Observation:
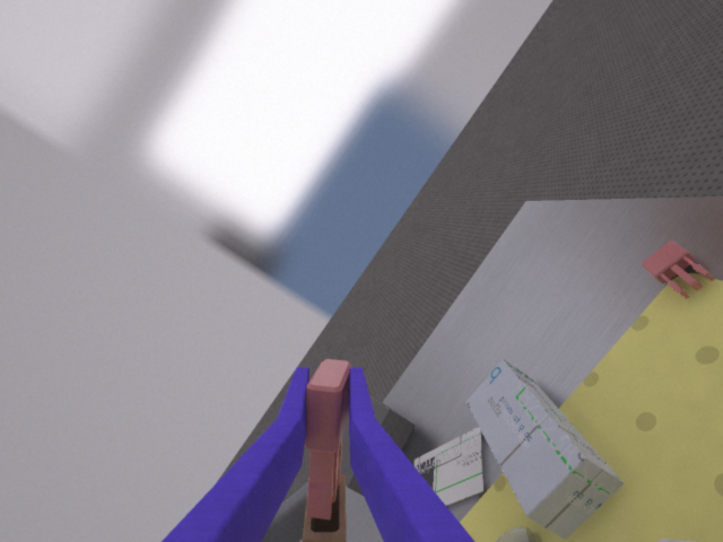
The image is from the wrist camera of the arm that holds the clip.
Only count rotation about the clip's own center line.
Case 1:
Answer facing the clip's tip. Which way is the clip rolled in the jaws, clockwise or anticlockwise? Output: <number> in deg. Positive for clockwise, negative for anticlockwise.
-9
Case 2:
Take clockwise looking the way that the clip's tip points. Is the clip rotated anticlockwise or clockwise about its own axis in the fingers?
Clockwise
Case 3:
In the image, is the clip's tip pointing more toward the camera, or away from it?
Away
